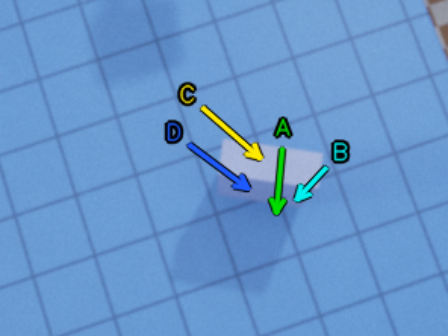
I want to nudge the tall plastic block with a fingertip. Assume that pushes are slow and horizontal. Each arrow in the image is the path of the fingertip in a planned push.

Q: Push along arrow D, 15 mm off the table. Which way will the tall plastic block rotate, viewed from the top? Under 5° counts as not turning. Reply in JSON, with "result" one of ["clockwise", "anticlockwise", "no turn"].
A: {"result": "anticlockwise"}
